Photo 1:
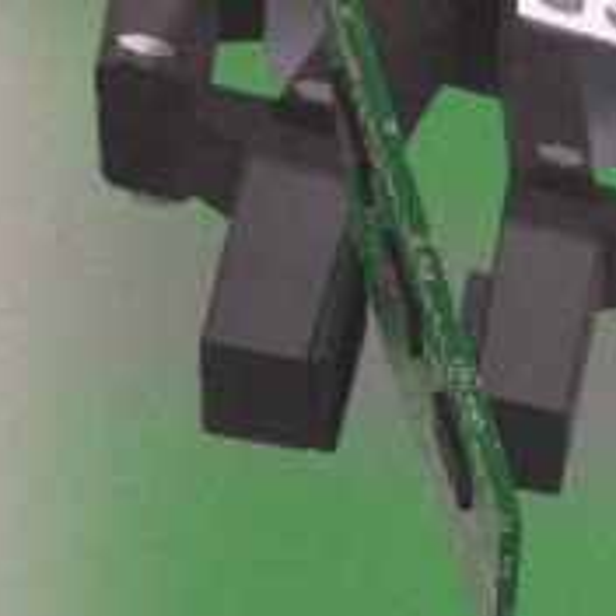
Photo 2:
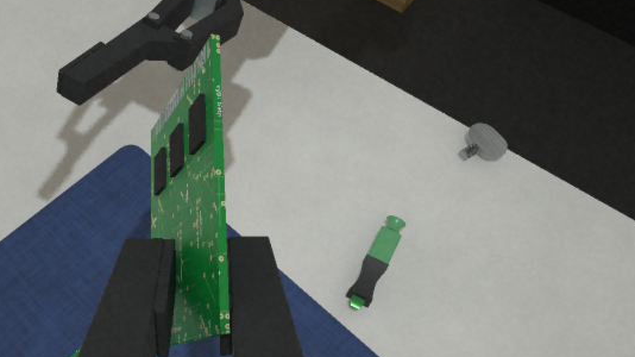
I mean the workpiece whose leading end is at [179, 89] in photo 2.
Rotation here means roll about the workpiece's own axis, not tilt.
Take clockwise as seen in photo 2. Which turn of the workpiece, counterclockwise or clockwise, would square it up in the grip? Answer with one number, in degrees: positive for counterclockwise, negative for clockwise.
+20

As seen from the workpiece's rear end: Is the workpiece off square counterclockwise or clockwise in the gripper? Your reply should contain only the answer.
clockwise

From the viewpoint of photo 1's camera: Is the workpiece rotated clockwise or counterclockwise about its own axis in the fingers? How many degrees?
counterclockwise, 20°

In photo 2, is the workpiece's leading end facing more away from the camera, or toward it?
away
